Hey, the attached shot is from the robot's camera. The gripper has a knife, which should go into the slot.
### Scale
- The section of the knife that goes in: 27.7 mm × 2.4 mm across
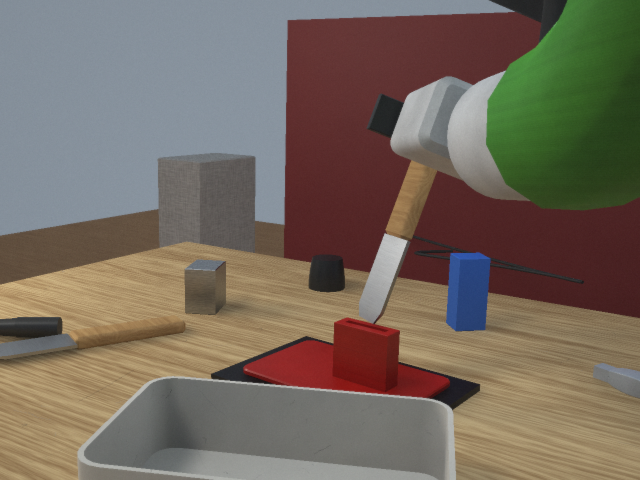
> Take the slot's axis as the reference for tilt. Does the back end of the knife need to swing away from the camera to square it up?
No
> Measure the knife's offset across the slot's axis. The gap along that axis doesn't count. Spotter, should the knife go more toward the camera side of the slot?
Yes
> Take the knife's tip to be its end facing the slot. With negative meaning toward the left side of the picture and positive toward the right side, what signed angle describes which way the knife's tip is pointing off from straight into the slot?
-18.0°
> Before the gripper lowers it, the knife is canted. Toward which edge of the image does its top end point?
Right
